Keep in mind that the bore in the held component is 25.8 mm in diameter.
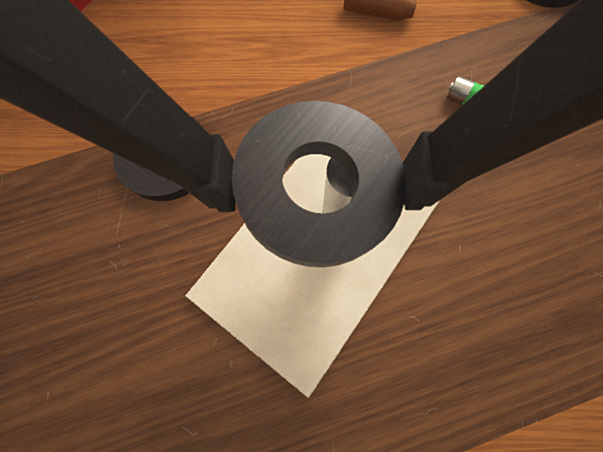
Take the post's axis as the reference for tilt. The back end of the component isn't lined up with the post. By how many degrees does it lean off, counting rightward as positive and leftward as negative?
+6.1°
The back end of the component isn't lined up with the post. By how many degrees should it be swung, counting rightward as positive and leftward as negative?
-6.1°
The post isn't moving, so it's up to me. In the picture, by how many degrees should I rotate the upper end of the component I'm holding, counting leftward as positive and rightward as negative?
6.1°
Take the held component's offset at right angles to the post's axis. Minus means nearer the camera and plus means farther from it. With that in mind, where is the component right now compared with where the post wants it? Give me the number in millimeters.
-13.1 mm
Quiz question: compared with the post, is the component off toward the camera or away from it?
Toward it
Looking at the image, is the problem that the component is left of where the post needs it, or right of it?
It's left of it.
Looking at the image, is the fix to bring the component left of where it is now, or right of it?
The fix is to bring it right.
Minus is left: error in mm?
-12.5 mm
